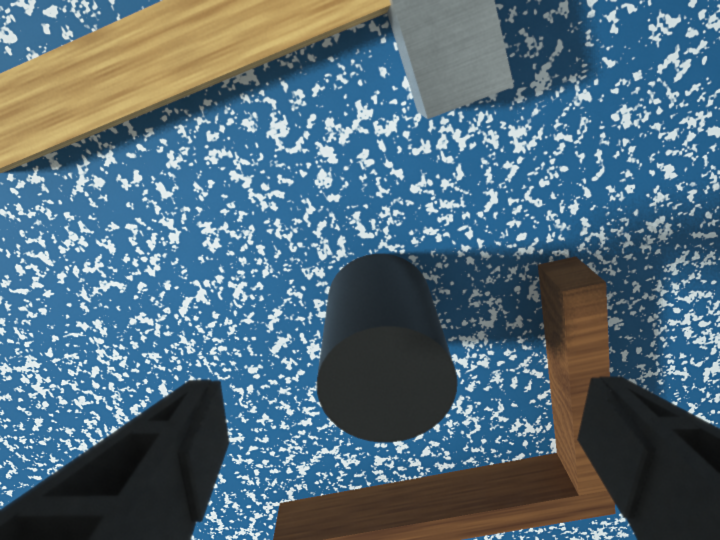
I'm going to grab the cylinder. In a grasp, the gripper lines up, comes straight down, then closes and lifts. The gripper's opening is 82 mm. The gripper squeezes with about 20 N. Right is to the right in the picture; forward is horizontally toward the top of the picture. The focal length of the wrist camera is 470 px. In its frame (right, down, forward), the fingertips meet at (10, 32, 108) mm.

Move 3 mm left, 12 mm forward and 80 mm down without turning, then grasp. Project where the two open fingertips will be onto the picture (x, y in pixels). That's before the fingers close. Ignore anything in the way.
(268, 244) and (487, 242)

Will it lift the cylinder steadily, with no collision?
No
